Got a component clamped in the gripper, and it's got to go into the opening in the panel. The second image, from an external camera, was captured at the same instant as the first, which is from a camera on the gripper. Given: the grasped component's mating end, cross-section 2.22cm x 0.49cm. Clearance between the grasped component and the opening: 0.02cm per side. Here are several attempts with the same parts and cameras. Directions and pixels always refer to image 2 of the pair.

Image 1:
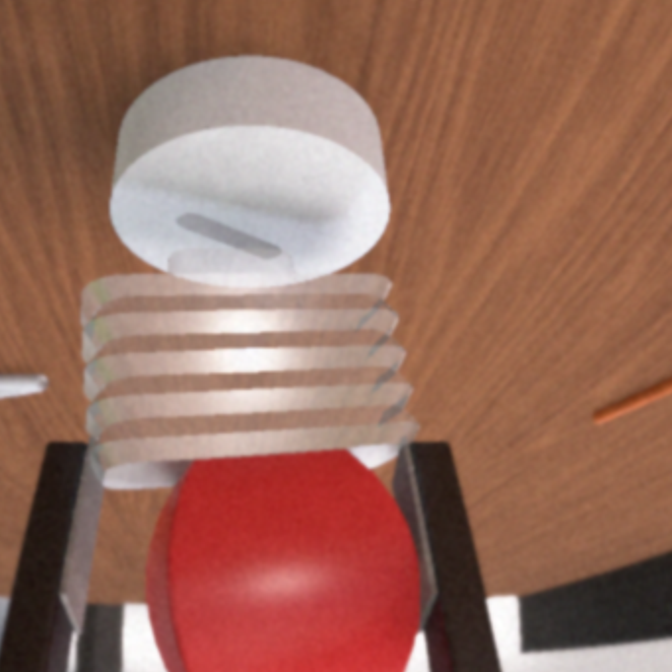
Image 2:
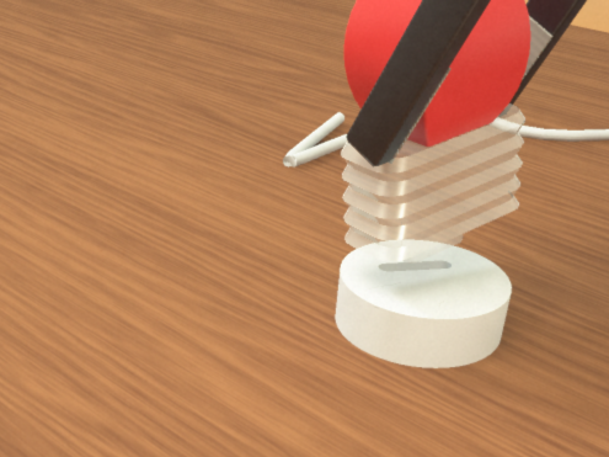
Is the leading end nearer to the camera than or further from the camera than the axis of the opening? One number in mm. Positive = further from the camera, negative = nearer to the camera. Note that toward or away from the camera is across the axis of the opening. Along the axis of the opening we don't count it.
-2
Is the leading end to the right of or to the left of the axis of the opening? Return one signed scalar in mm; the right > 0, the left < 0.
4
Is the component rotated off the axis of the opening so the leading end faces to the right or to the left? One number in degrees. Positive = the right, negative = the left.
7
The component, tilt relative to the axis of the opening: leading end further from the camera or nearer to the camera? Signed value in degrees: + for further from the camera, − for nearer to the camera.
4
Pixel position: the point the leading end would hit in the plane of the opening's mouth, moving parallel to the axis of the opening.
[428, 271]

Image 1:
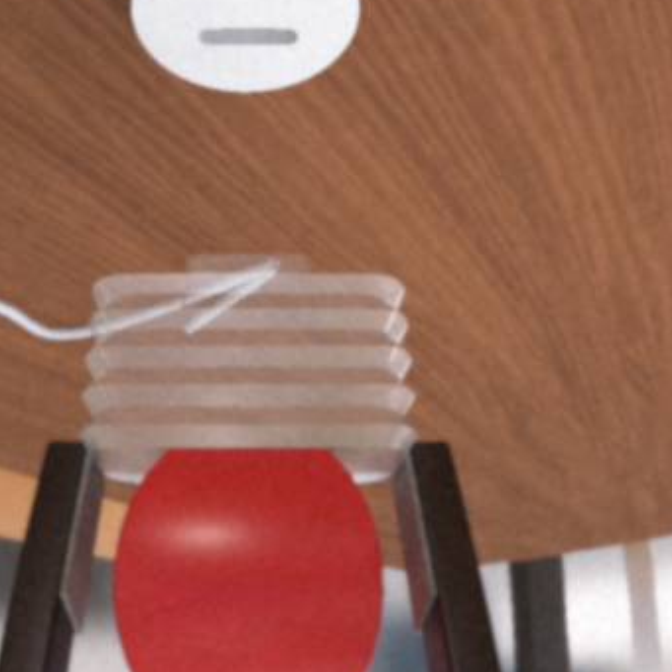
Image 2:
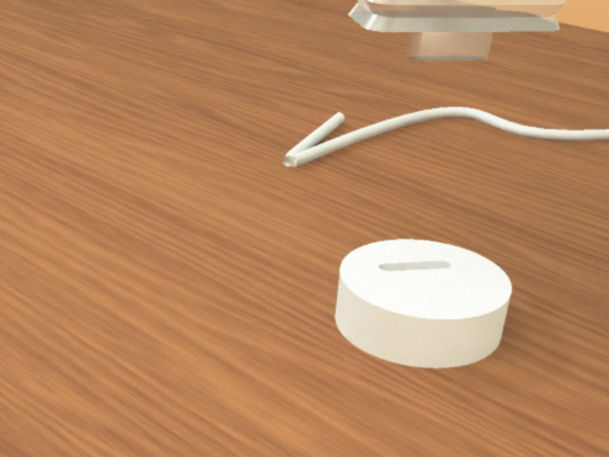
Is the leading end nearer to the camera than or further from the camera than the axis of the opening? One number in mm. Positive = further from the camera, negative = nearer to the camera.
0
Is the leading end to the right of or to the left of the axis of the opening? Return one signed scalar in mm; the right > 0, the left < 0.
0
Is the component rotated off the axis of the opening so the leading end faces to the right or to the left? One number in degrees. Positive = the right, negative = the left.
0
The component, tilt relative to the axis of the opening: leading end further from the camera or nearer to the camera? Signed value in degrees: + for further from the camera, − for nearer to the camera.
0
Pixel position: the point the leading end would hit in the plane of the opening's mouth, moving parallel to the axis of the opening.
[415, 265]

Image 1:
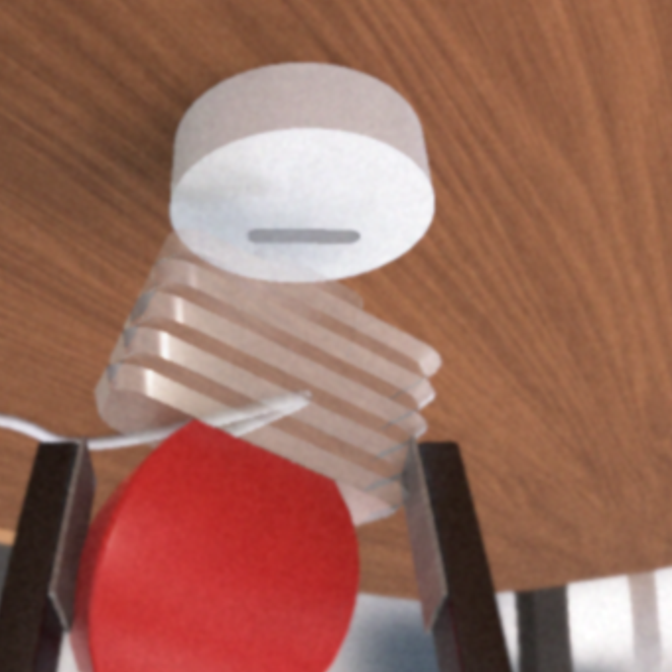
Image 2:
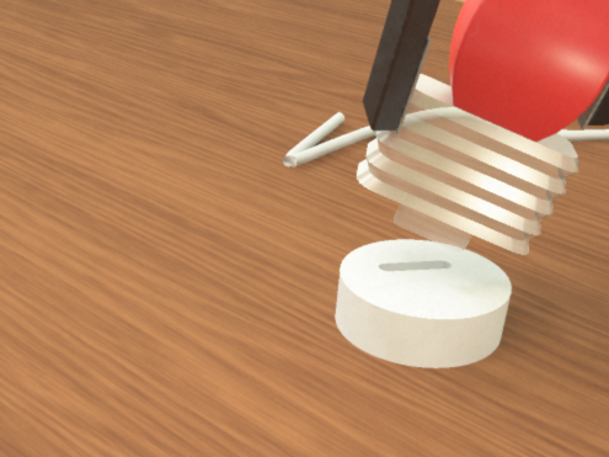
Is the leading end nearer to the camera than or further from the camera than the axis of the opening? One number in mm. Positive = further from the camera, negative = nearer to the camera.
-6
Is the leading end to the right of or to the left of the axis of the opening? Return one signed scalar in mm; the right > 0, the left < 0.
2
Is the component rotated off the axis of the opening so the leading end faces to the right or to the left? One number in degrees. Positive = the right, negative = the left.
-18
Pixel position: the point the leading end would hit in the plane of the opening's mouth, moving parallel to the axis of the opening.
[421, 275]
